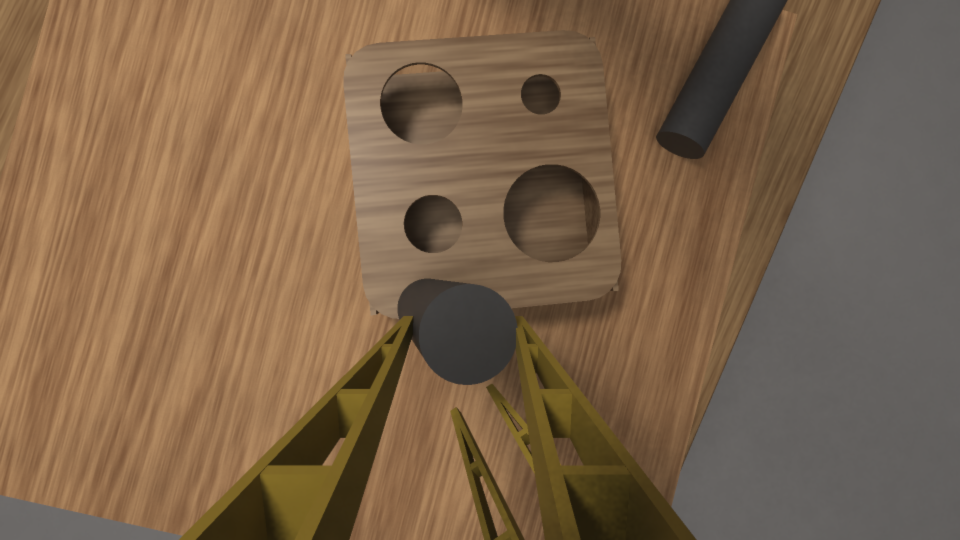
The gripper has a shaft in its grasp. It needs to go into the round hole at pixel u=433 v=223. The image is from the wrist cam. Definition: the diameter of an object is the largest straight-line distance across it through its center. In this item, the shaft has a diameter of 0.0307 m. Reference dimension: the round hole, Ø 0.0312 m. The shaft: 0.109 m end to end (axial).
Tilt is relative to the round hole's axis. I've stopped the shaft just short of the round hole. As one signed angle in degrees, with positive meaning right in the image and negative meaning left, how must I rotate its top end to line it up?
-9.3°
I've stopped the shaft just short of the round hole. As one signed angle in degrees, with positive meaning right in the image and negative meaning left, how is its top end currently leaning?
9.3°
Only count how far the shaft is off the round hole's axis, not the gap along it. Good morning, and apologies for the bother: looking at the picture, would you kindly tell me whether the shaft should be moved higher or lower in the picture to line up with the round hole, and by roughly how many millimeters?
Higher, by 44.2 mm
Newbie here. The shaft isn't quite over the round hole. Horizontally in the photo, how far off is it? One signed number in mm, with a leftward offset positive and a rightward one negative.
+2.7 mm
